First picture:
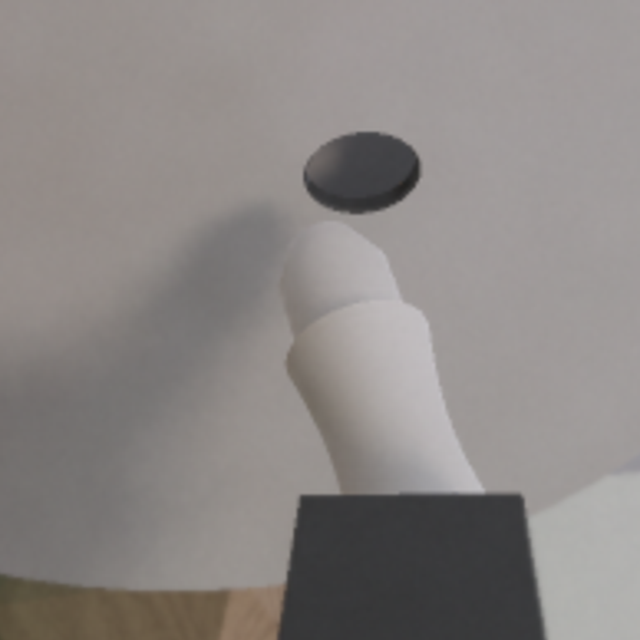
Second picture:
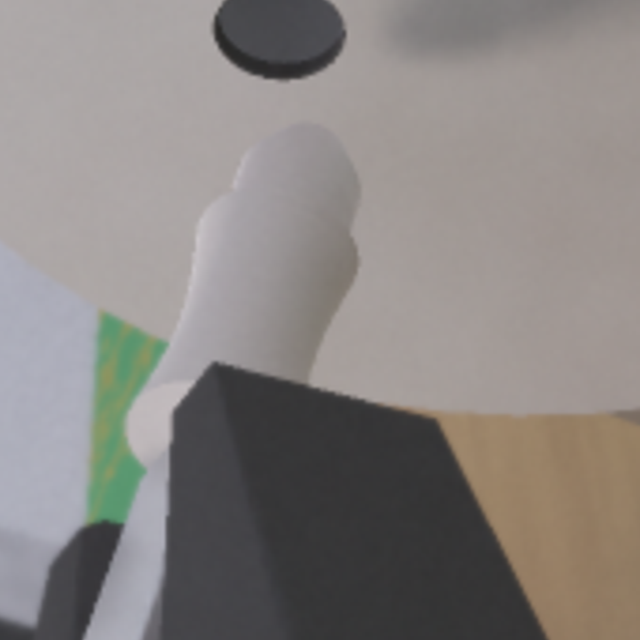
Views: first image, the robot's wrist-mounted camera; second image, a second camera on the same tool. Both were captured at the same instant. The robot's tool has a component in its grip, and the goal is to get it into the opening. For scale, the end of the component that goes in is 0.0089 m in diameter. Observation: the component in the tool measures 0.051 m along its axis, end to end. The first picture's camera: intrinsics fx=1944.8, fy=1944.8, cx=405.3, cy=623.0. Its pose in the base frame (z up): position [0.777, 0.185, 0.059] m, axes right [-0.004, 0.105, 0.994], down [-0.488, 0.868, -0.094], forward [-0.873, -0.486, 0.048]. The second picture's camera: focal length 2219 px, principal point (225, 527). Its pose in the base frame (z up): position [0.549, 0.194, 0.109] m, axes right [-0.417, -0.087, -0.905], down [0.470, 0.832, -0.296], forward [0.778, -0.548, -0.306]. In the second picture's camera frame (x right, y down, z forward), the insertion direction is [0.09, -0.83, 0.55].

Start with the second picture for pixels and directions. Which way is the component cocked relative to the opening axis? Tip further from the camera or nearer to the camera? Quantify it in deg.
further, 6°
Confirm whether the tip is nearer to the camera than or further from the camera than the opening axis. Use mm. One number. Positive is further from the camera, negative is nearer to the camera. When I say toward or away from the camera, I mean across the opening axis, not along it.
3.1
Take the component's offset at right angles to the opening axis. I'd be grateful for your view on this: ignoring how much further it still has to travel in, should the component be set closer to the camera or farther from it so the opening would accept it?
closer
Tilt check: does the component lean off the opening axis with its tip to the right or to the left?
right
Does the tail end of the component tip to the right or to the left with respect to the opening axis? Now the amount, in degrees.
left, 9°
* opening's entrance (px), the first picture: (362, 174)
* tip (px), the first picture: (321, 244)
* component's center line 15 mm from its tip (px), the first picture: (374, 395)
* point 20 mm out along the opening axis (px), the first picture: (387, 370)
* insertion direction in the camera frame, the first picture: [-0.11, -0.87, 0.49]
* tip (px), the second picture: (310, 152)
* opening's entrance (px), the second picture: (279, 32)
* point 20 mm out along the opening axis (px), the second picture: (257, 242)
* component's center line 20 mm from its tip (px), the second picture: (244, 347)
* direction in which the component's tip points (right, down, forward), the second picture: [0.24, -0.75, 0.62]
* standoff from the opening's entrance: 8.5 mm
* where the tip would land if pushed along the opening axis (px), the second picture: (318, 67)
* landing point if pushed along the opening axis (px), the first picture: (312, 163)
